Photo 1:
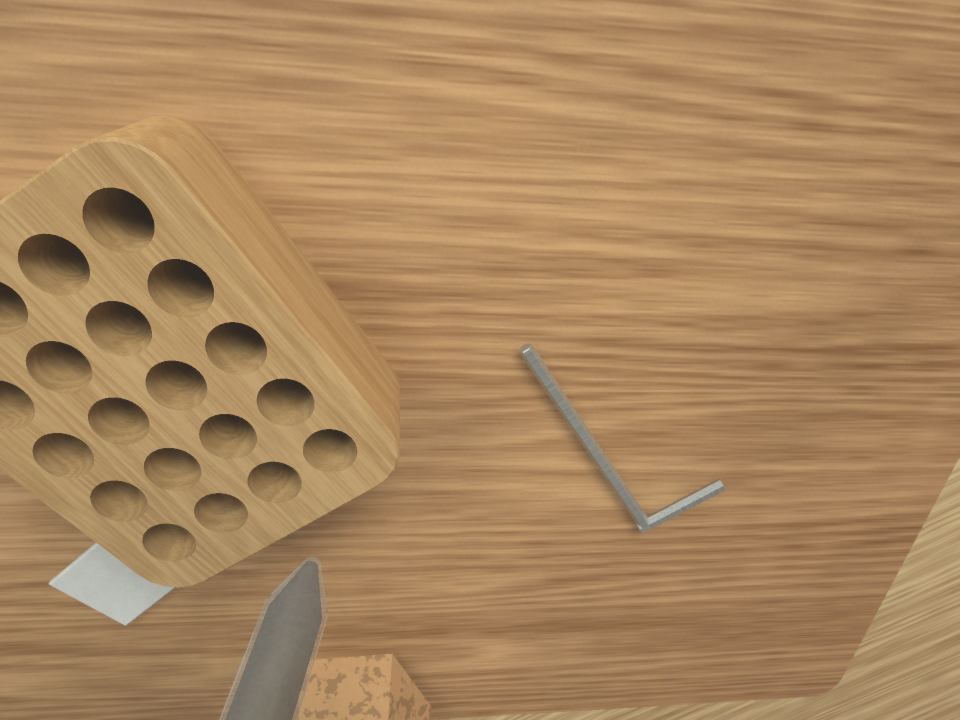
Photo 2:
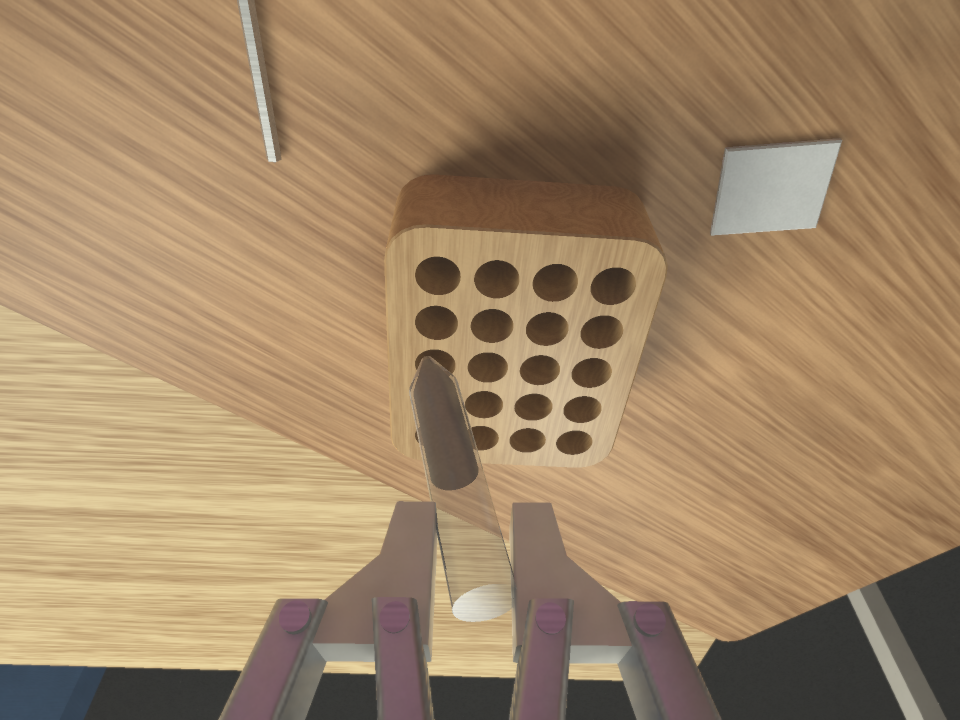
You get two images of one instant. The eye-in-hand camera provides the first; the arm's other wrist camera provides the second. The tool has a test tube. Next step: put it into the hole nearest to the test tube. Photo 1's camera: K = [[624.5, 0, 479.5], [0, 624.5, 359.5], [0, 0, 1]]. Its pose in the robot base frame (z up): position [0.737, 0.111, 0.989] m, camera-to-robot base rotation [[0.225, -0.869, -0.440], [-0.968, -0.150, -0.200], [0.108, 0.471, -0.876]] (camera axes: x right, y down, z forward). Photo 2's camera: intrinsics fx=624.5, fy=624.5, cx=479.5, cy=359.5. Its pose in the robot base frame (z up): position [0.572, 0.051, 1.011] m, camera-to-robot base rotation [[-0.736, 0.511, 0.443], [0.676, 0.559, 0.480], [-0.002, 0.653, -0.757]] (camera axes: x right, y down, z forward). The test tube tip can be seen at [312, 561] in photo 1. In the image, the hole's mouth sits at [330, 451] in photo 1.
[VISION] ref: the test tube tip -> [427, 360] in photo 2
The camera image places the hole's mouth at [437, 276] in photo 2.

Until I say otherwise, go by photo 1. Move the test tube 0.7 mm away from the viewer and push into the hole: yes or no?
No. Swing the test tube's rear end 8 degrees to the right and 10 degrees toward the viewer, pivoting on its tip. Then make that move, and slide it straight in.
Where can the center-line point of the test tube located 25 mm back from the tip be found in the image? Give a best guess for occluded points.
[266, 697]
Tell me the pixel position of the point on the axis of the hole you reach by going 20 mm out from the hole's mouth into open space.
[320, 508]
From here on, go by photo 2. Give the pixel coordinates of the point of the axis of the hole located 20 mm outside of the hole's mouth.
[433, 319]
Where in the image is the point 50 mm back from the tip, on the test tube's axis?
[471, 541]
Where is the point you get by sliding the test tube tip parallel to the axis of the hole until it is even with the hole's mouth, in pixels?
[435, 277]
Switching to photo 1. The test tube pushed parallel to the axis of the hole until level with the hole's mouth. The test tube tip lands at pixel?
[331, 449]
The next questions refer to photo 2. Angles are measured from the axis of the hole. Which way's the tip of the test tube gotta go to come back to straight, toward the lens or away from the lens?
Toward
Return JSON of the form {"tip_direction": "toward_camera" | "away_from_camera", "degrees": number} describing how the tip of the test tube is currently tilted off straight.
{"tip_direction": "away_from_camera", "degrees": 2}
